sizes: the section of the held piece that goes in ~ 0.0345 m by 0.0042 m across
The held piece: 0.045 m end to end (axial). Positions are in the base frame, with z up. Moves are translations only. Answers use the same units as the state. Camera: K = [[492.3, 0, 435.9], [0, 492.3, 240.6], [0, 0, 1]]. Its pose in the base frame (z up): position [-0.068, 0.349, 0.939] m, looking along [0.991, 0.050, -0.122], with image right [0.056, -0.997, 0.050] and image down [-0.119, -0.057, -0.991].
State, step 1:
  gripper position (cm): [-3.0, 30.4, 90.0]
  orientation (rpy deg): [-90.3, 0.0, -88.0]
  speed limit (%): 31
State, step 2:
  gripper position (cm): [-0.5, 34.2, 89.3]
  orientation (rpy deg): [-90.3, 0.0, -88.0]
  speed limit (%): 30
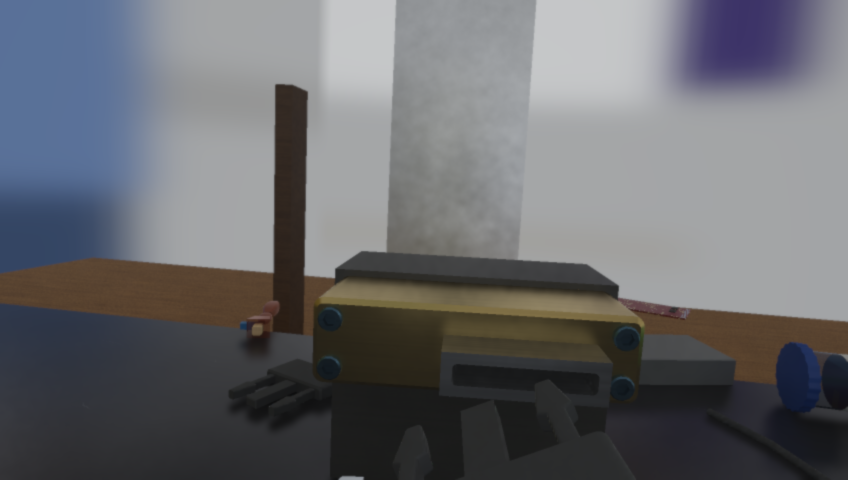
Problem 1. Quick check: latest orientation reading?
[-90.3, 0.0, -88.0]
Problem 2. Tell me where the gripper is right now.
[-0.5, 34.2, 89.3]
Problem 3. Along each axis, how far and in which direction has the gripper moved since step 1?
[2.5, 3.8, -0.7]
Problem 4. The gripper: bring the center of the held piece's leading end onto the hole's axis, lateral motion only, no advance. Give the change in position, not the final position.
[0.0, -1.2, -0.1]
